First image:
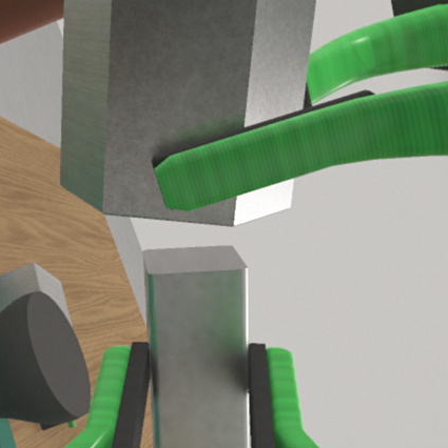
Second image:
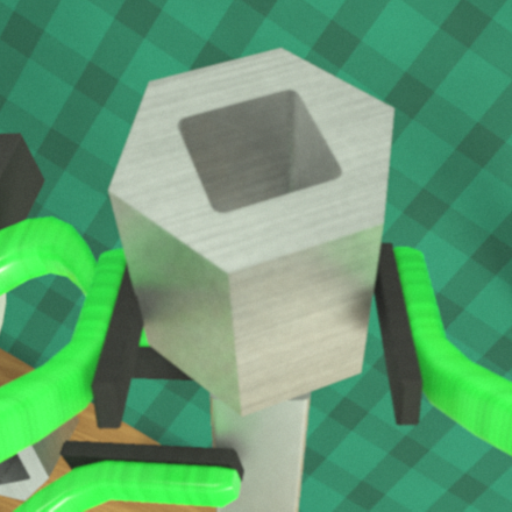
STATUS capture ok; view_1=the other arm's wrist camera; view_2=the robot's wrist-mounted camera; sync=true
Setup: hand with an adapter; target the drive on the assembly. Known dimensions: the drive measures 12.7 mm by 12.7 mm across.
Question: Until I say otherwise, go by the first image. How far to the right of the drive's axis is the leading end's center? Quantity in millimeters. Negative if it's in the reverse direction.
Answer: -2.0
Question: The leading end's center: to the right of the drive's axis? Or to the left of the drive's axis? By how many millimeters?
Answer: 2.0 mm left
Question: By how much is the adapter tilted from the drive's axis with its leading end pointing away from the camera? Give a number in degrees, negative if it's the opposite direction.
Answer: 1
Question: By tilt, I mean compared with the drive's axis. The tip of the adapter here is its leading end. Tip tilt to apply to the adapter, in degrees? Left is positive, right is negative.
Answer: -6°
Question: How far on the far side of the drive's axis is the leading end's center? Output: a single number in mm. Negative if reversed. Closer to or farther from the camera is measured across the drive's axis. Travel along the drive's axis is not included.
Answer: 0.0
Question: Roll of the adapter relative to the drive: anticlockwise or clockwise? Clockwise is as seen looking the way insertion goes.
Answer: anticlockwise
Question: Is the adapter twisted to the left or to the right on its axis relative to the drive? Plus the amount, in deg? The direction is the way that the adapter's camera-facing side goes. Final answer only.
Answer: 21 degrees right
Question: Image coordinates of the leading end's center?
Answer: [175, 198]
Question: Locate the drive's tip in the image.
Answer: [193, 258]
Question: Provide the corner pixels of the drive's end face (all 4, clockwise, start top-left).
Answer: [142, 249], [232, 245], [248, 268], [148, 274]
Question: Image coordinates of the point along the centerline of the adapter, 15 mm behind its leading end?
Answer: [184, 78]
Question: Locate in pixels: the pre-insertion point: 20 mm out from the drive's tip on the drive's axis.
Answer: [188, 104]
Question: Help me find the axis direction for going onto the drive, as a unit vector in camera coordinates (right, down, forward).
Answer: [0.01, 0.95, 0.31]
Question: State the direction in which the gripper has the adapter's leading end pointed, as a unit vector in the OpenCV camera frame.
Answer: [-0.10, 0.94, 0.33]
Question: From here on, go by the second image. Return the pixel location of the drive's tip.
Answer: [261, 356]
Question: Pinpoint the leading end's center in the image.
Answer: [263, 306]
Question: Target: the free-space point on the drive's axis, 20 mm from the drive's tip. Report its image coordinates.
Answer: [263, 256]
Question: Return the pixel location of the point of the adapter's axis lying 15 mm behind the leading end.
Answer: [261, 235]
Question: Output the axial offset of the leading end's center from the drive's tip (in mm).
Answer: 8.2
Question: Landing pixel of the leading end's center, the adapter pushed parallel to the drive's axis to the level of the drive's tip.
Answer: [262, 343]
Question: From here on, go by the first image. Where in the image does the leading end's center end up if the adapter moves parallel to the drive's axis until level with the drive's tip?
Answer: [177, 259]
